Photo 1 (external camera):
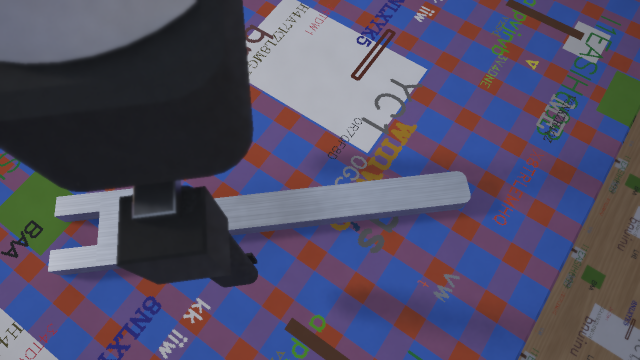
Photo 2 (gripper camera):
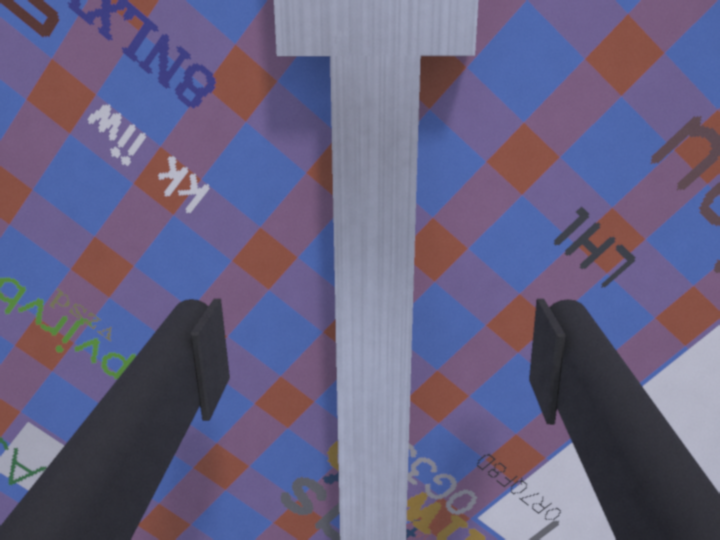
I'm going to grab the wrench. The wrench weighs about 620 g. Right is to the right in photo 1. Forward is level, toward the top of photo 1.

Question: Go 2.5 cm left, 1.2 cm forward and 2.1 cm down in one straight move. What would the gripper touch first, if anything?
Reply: Nothing
